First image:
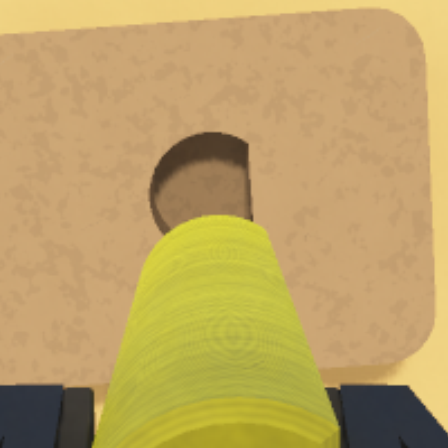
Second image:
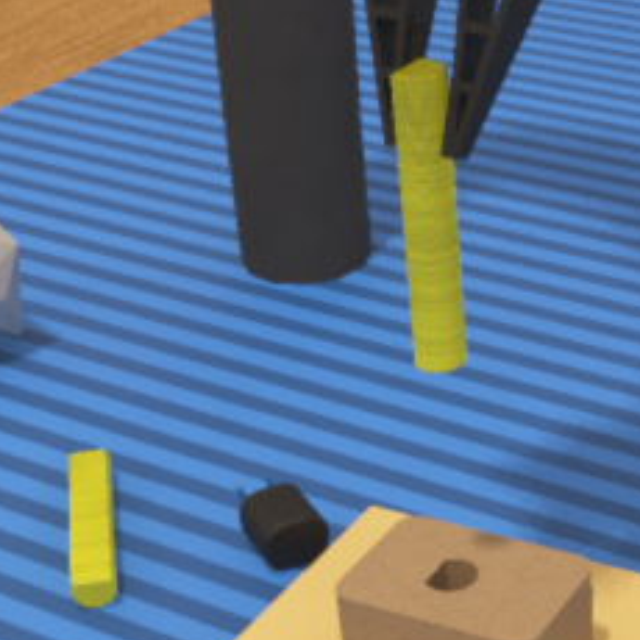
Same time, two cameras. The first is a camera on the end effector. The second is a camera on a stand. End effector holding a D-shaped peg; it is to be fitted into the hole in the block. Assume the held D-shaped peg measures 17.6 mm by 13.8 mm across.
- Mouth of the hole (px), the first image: [212, 195]
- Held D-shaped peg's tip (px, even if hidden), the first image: [218, 294]
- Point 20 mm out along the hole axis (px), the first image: [213, 207]
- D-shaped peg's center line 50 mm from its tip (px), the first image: [225, 382]
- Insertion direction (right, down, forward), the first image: [0.00, -0.22, 0.98]
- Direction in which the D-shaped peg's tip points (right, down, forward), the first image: [0.00, -0.22, 0.98]
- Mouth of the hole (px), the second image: [450, 574]
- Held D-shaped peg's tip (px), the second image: [440, 361]
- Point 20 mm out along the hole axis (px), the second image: [446, 527]
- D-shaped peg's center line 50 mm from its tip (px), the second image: [429, 222]
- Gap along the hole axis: 83.6 mm
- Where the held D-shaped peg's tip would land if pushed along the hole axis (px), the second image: [456, 568]
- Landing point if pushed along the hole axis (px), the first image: [213, 221]
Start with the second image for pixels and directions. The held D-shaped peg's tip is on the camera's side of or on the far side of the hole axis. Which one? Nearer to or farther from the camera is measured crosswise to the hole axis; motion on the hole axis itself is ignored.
Far side
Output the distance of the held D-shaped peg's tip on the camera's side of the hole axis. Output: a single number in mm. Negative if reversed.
-3.4
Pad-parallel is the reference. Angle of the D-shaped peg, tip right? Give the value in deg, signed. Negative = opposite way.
0
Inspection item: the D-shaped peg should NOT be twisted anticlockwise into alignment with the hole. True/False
False
